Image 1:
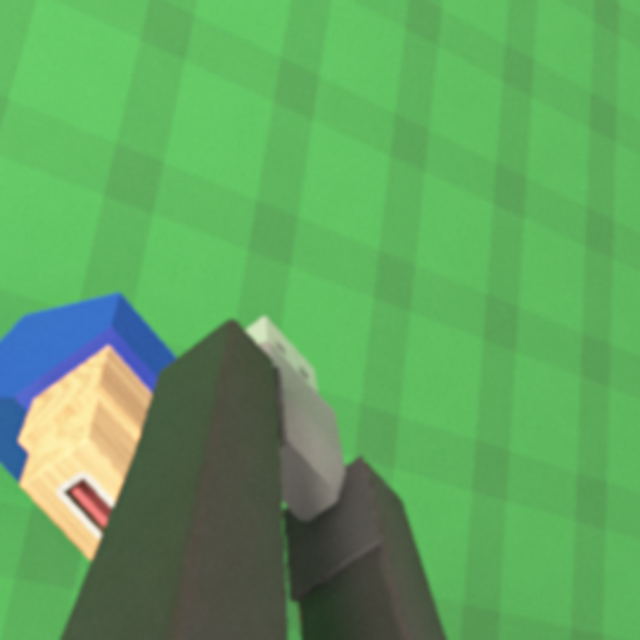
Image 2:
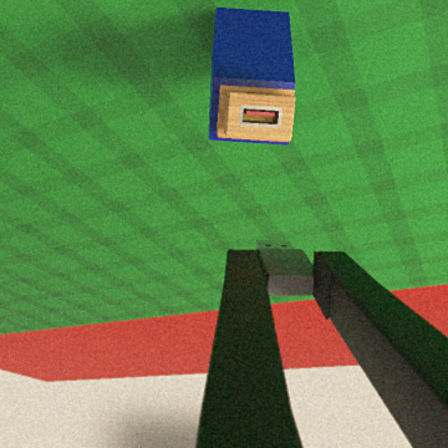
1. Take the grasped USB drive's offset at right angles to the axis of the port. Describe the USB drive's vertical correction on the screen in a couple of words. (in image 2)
Move it up
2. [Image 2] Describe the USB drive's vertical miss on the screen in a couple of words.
Too far down
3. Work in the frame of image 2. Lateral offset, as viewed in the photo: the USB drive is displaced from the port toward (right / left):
Right
